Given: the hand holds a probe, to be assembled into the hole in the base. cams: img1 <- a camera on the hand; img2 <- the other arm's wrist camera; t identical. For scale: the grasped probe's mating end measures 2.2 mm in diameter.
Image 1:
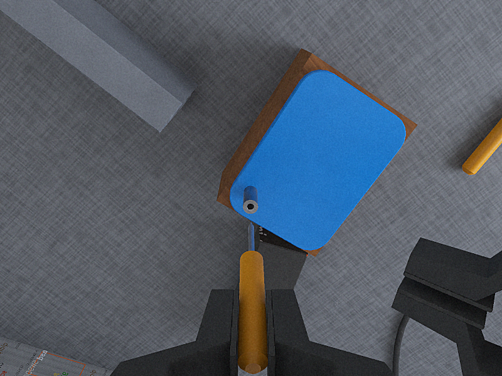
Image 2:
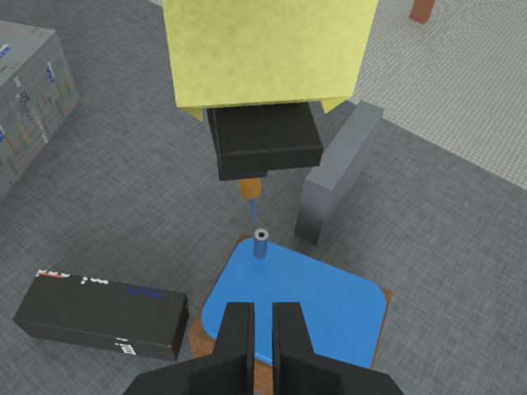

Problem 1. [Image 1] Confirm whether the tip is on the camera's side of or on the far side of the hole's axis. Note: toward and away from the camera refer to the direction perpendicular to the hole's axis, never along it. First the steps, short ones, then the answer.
Image 1: tip at (251, 222), hole at (250, 206)
Image 2: tip at (255, 224), hole at (261, 234)
Let g be the gap along the axis, d the offset away from image 1's camera, and s the offset to the right in image 1
s ≈ 0.3 mm
In image 1 it looks 6.3 mm out along the axis: 0.4 g + 0.92 d = 6.3
In image 2 it looks 4.1 mm out along the axis: 0.55 g - 0.18 d - 0.82 s = 4.1
Solving: g = 8.9 mm, d = 3.0 mm
Final answer: far side
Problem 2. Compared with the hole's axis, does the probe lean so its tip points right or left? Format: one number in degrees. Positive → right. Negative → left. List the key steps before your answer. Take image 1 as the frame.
Tip at (251, 222)
50 mm back along its center line: (252, 313)
If it were straight, that would be at (250, 296)
The difference has a component of 2.0 px right
At about 3.41 px/mm, that's 2.0 / 3.41 = 0.6 mm
Its tail end leans asin(0.6 / 50) = 1° that way, so its tip points left
Final answer: -1
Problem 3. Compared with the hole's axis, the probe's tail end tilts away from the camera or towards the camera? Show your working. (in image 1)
If it were straight, the probe would be seen about 25° from end-on
It's seen about 32° from end-on
Its tail end leans 32 - 25 = 7° away from the camera, so its tip points towards the camera
Final answer: away
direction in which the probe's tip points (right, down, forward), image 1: [-0.01, -0.46, 0.89]
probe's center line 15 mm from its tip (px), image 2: (252, 204)
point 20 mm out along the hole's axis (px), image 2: (263, 208)
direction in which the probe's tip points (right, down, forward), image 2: [0.07, 0.58, 0.81]
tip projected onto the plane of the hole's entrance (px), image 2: (255, 235)
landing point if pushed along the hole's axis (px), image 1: (251, 213)
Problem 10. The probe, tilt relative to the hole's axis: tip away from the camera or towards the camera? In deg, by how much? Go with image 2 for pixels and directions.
2° away
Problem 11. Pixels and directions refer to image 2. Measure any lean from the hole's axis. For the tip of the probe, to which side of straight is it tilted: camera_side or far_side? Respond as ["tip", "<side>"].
["tip", "far_side"]
